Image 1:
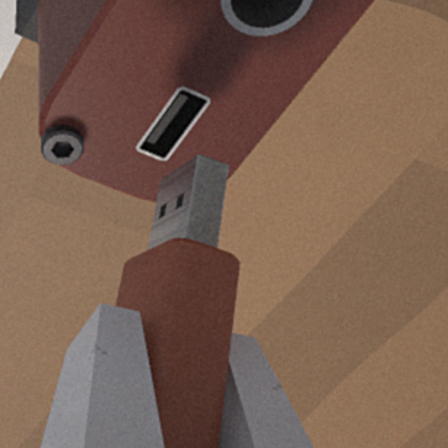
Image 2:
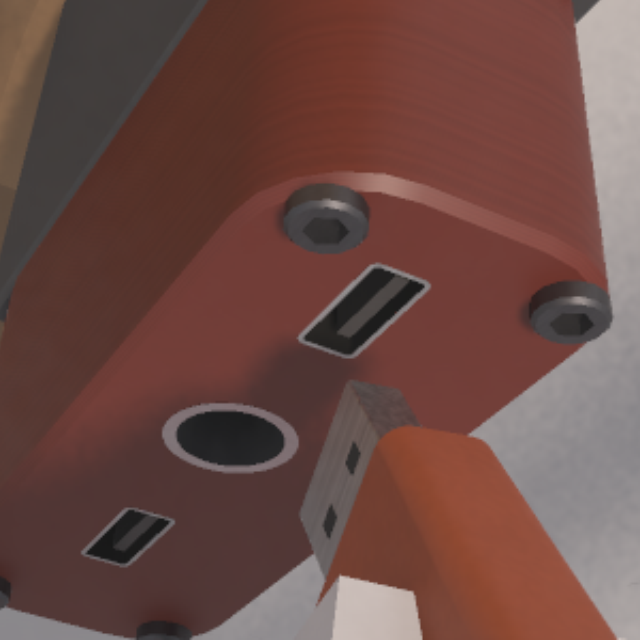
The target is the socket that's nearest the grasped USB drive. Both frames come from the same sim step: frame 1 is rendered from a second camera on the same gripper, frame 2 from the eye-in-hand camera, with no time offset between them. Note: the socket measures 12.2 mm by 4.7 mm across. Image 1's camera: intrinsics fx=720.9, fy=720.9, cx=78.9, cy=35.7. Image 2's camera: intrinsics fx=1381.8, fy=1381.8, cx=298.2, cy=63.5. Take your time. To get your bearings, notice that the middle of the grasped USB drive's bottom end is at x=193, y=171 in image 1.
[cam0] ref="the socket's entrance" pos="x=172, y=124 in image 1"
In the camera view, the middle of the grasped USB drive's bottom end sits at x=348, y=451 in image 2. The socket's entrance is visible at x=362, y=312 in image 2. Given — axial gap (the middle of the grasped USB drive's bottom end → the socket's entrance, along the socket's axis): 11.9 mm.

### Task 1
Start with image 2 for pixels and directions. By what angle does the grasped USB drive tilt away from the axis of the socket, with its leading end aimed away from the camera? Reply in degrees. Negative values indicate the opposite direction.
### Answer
28
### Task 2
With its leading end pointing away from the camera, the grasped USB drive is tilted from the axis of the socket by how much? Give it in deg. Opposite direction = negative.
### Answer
28
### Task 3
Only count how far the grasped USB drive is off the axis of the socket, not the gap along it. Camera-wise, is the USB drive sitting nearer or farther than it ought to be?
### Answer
farther
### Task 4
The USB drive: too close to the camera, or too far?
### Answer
Too far
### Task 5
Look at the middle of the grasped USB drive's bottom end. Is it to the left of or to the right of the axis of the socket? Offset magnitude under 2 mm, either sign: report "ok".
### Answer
ok
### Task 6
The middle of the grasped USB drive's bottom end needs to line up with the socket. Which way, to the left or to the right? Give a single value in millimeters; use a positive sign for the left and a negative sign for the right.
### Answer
-1
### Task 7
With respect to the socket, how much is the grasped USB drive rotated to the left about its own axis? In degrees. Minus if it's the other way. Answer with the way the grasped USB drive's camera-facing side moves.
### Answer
7
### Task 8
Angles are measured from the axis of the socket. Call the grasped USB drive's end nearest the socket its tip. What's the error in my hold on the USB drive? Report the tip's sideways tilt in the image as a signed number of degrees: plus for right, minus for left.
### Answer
-17°
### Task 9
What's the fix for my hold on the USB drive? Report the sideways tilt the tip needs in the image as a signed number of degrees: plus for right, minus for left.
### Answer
17°
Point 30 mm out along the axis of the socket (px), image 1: x=216, y=284
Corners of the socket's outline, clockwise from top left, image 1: x=181, y=88, x=208, y=100, x=164, y=159, x=138, y=148
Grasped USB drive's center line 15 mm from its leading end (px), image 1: x=175, y=283
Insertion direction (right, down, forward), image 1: [-0.05, -0.50, 0.87]
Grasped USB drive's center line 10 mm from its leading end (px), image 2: x=387, y=530
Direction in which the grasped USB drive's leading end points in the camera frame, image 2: [-0.23, -0.29, 0.93]
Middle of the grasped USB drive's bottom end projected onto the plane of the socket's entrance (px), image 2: x=352, y=320
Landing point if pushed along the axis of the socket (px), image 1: x=178, y=118
